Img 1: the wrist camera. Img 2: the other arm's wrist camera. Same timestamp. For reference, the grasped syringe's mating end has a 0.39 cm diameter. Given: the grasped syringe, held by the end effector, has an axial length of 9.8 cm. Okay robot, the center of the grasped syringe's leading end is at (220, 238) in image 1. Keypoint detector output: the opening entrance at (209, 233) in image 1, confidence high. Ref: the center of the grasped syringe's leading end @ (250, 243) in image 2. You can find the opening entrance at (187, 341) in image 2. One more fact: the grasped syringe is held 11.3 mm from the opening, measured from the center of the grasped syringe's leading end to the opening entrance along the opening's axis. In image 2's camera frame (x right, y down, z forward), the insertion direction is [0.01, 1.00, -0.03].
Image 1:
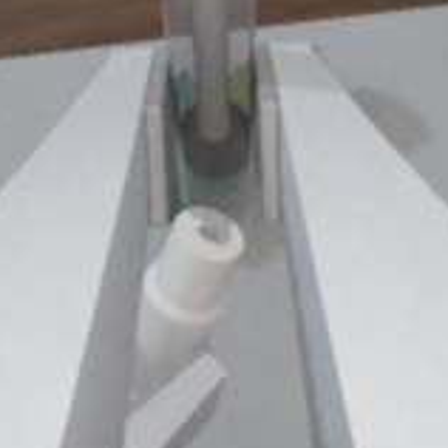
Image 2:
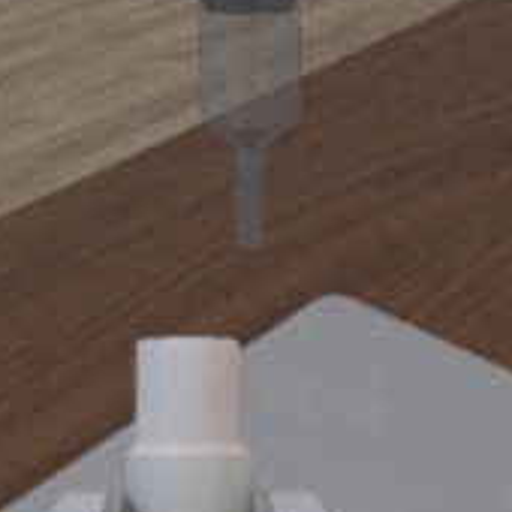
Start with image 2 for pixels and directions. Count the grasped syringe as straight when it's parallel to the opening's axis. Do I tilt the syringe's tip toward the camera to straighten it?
Yes.
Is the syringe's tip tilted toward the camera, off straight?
No.
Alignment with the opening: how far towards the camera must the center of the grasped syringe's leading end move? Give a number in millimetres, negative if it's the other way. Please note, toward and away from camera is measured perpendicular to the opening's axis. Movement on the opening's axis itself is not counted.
-11.4
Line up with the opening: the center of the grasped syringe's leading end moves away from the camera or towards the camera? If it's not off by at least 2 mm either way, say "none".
away
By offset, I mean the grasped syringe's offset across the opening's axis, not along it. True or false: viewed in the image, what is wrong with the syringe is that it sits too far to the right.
True
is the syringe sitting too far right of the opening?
yes
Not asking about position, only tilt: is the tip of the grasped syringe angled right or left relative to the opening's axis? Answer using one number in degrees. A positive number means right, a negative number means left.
1
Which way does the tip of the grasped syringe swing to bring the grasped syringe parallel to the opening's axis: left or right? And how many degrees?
left, 1 degree
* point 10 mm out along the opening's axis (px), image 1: (227, 193)
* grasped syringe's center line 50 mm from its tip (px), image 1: (211, 56)
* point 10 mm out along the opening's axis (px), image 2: (187, 267)
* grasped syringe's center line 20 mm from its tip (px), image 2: (249, 76)
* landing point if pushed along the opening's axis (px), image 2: (250, 334)
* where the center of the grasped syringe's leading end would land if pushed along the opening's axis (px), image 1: (199, 285)
